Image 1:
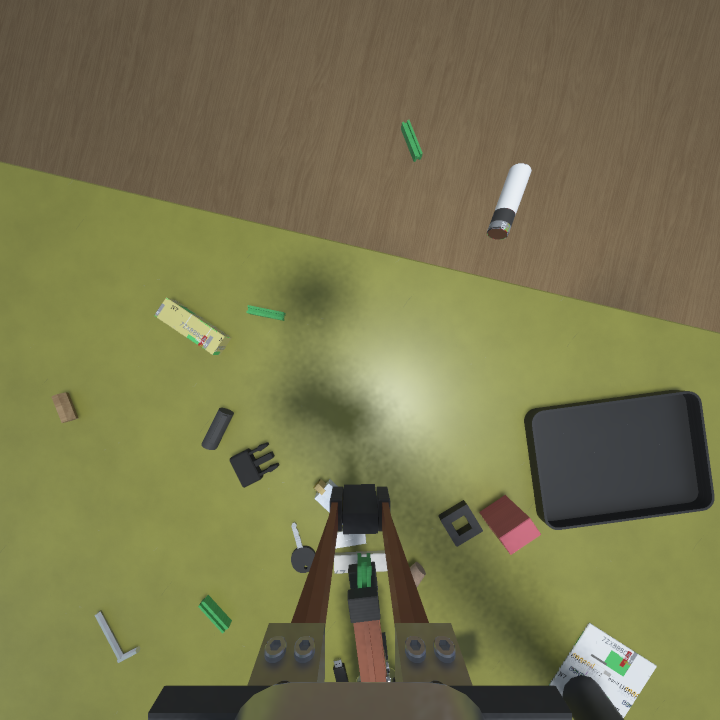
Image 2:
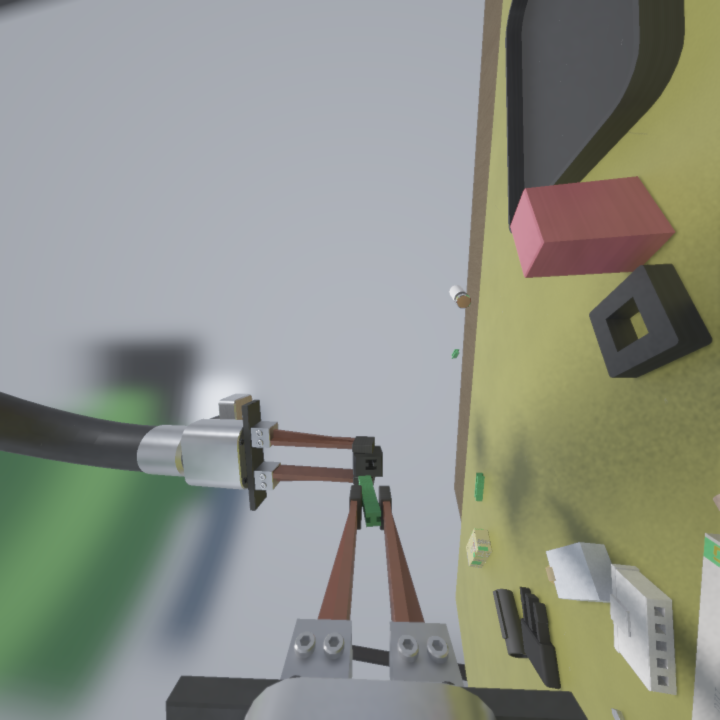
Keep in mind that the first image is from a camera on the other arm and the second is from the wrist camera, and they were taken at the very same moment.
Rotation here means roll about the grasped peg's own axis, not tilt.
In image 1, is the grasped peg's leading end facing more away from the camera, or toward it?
Toward
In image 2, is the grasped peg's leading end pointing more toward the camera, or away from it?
Away
